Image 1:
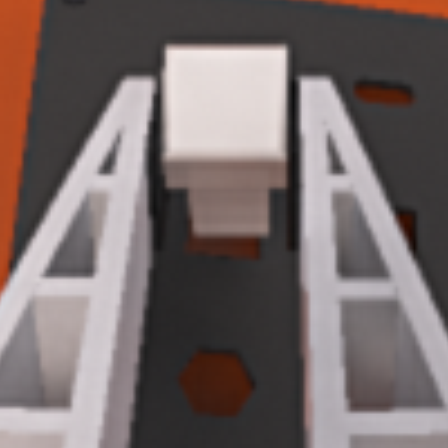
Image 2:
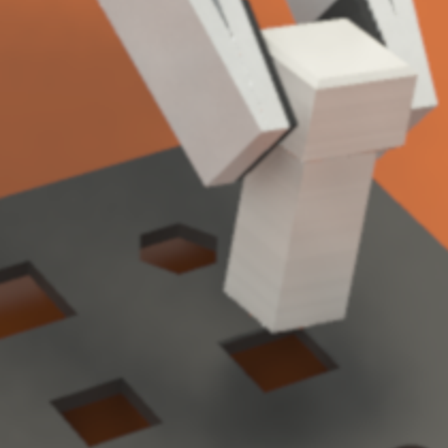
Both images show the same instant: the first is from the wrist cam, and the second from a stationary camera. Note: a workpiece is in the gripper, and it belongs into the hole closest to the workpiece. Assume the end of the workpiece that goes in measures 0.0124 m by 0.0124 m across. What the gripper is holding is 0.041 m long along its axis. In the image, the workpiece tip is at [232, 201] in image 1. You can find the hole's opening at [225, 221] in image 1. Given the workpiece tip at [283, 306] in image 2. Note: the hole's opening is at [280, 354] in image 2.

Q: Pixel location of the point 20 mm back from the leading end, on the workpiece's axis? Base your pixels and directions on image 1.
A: [229, 156]
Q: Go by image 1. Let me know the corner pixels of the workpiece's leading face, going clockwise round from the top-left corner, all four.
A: [196, 167], [269, 167], [269, 236], [194, 236]
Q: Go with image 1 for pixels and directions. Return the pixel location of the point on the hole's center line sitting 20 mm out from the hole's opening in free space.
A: [243, 172]
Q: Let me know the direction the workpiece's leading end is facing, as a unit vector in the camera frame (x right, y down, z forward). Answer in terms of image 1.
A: [0.00, 0.40, 0.92]
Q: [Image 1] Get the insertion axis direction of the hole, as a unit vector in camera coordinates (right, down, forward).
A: [-0.17, 0.44, 0.88]
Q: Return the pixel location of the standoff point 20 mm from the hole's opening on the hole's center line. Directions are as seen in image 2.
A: [288, 241]
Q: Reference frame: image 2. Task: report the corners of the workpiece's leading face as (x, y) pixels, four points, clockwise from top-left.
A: [223, 293], [294, 279], [343, 320], [272, 334]
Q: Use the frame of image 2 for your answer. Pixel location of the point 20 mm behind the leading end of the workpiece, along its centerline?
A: [307, 182]
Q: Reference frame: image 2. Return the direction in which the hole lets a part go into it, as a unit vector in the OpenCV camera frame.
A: [-0.10, 0.84, 0.54]
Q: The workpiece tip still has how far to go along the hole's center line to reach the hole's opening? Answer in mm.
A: 8.5 mm
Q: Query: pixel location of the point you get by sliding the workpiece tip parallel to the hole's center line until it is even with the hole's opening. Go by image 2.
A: [280, 354]
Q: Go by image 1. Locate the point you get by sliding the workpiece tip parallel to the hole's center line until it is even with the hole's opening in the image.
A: [225, 221]
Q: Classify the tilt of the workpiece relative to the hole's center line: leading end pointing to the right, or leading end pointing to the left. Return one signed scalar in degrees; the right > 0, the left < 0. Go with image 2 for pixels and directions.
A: -6
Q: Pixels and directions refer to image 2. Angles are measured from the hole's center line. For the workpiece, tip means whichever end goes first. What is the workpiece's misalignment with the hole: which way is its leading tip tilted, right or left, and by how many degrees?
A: Left, 6 degrees
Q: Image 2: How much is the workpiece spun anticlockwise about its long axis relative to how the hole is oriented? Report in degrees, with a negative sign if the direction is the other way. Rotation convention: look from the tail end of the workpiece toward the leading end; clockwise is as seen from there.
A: 2
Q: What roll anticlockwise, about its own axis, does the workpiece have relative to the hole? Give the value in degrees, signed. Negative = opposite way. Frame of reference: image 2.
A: 2
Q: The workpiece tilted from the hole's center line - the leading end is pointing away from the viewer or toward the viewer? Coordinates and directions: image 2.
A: Toward
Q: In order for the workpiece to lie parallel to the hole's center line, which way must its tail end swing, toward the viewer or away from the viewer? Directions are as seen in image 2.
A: Toward
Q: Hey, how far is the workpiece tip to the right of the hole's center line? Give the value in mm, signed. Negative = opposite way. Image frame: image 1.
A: 0.0
